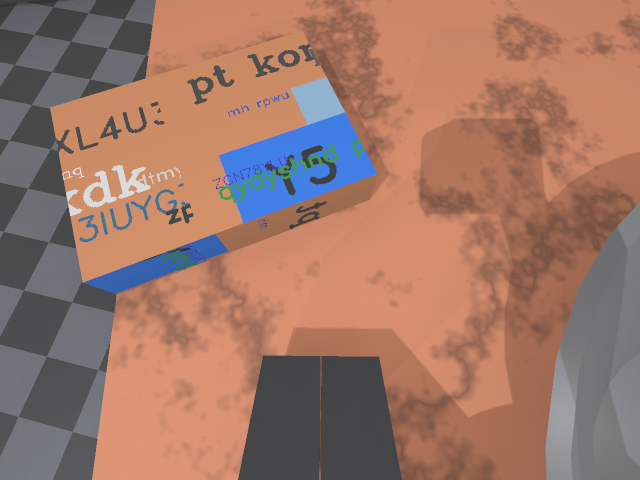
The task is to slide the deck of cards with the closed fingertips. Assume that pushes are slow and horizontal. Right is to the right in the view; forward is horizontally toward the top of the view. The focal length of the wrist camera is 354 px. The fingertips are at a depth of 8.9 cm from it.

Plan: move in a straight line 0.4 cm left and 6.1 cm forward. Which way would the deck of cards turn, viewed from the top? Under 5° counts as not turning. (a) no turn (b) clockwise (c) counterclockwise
c

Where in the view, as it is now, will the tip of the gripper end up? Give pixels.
[306, 165]

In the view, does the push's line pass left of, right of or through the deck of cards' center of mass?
Right of it

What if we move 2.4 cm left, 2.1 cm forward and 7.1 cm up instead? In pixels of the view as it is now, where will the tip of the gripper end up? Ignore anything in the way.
[33, 135]

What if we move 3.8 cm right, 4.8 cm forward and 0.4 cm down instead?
[446, 210]
